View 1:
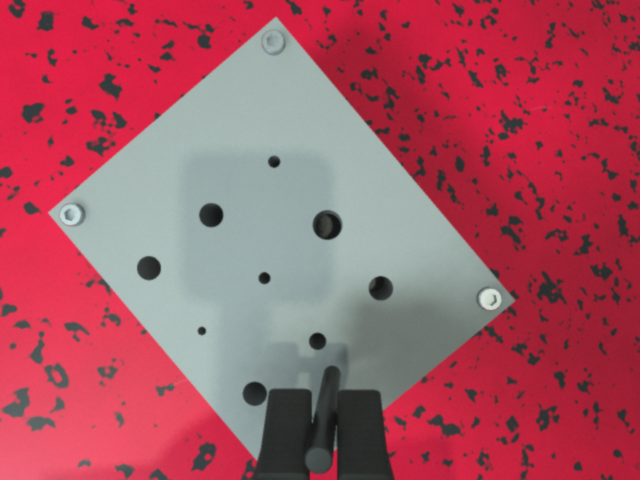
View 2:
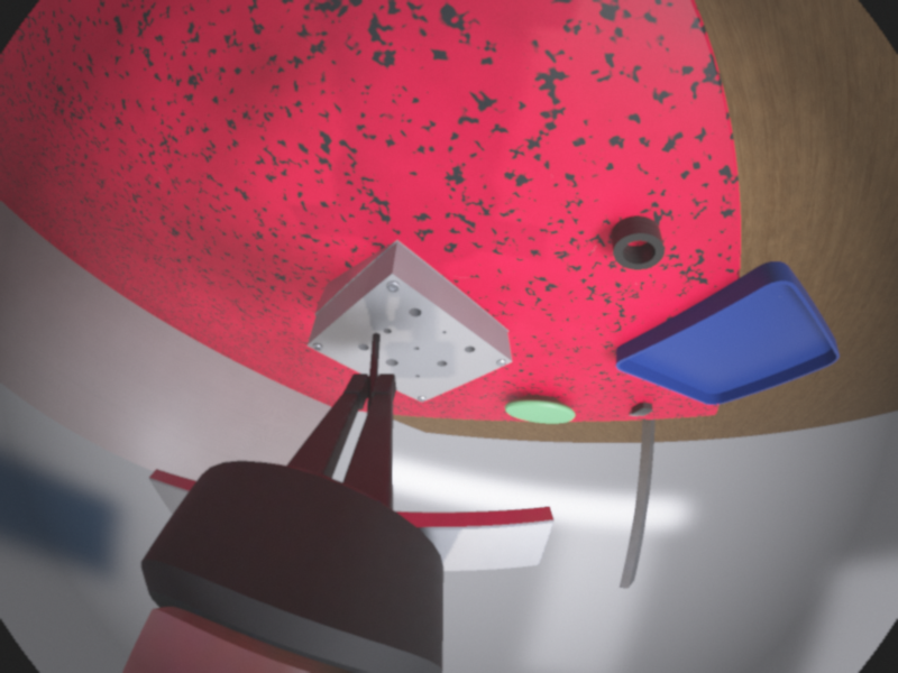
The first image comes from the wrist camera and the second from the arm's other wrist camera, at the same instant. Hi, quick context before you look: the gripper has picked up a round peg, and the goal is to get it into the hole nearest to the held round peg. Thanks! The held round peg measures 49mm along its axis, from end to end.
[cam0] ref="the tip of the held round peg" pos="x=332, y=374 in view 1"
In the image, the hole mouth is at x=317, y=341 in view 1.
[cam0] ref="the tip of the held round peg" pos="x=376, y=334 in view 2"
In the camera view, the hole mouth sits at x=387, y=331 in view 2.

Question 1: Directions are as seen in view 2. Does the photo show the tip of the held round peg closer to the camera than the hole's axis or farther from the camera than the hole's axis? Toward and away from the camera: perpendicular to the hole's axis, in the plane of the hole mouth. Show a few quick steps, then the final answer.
View 2: tip at x=376, y=334, hole at x=387, y=331
View 1: tip at x=332, y=374, hole at x=317, y=341
Let g be the gap along the axis, d the offset away from view 2's camera, and s the offset to the right in view 2
s ≈ -5.9 mm
In view 2 it looks 2.8 mm out along the axis: 0.78 g + 0.62 d + 0.01 s = 2.8
In view 1 it looks 8.1 mm out along the axis: 0.23 g - 0.96 d - 0.13 s = 8.1
Solving: g = 8.2 mm, d = -5.7 mm
Answer: closer

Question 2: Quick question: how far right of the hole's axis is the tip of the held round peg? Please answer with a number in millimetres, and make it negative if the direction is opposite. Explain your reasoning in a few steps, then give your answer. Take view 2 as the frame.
Tip at x=376, y=334, hole at x=387, y=331
Gap along the axis ≈ 8.2 mm
Pushed straight in, it lands at x=378, y=323
Its miss has a component of 10.1 px left
Scale that way ≈ 1.7 px/mm
Offset = 10.1 / 1.7 = 5.9 mm
Answer: -5.9

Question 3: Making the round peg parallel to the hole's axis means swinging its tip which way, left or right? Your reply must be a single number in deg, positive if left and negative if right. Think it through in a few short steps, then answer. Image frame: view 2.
Tip at x=376, y=334
30 mm back along its center line: x=373, y=381
If it were straight, that would be at x=370, y=381
The difference has a component of 2.8 px right
At about 1.95 px/mm, that's 2.8 / 1.95 = 1.4 mm
Its tail end leans asin(1.4 / 30) = 3° that way, so its tip points left
Answer: -3

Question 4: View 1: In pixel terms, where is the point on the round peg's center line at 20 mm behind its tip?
x=328, y=399

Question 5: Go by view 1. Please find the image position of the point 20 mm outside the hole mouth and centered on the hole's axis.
x=315, y=360

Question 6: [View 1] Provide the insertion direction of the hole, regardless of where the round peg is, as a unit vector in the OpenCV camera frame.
[0.02, -0.01, 1.00]

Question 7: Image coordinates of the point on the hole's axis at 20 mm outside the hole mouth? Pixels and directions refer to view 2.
x=384, y=359

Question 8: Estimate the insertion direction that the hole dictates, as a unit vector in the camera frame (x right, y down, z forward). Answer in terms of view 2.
[-0.02, -0.79, 0.61]

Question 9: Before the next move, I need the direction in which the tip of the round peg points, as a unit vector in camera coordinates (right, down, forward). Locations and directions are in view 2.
[-0.07, -0.80, 0.60]

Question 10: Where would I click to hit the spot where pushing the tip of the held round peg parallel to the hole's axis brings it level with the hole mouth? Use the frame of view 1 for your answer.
x=332, y=365

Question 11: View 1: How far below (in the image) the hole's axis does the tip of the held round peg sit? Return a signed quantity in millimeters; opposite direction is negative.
7.0
